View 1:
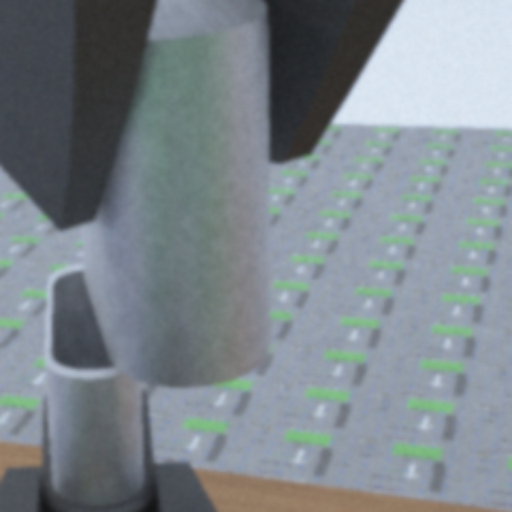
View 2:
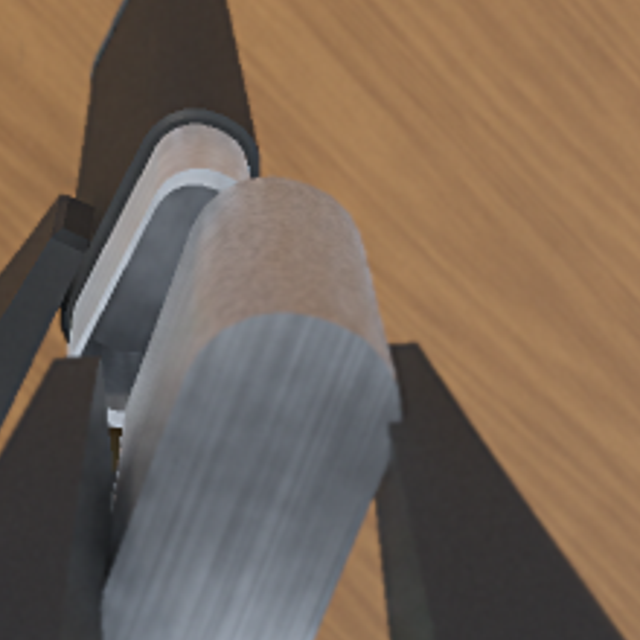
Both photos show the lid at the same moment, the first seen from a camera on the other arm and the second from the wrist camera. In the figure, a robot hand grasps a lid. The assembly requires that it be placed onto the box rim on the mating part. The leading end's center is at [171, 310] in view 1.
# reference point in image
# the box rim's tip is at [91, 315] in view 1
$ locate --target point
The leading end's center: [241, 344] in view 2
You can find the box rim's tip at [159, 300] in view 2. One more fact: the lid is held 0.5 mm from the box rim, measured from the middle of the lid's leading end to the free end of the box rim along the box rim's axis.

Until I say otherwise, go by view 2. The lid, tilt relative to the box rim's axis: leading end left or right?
right
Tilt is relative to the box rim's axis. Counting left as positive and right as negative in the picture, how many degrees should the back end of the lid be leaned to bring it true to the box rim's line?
-2.0°
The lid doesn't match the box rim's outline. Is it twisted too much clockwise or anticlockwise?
anticlockwise
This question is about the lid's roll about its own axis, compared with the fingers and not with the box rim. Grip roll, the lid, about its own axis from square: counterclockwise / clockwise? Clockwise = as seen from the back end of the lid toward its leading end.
clockwise
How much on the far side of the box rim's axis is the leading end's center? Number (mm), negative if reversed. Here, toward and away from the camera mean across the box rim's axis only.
4
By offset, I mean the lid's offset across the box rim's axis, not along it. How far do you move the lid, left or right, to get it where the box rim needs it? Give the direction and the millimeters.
7 mm left
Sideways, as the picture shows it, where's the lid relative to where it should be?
Too far right
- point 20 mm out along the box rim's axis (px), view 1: [82, 120]
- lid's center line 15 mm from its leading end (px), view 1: [164, 165]
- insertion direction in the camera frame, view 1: [0.07, 0.89, 0.46]
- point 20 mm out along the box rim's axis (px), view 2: [160, 399]
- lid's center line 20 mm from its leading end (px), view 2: [244, 447]
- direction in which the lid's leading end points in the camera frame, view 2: [0.06, -0.27, 0.96]
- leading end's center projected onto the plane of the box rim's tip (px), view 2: [240, 342]
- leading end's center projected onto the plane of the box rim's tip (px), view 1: [171, 314]
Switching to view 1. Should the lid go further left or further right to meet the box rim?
left
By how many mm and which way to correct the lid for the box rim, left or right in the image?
8 mm left
